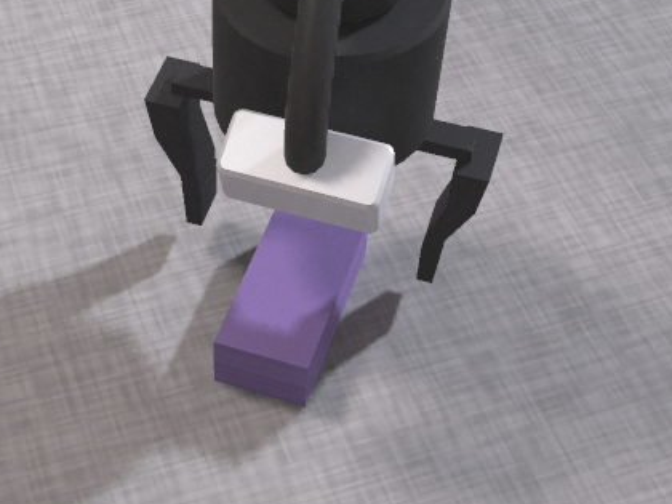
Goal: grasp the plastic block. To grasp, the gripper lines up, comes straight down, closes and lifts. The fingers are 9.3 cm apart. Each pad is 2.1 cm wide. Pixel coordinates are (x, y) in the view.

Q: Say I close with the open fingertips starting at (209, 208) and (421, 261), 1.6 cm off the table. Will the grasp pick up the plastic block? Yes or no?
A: Yes
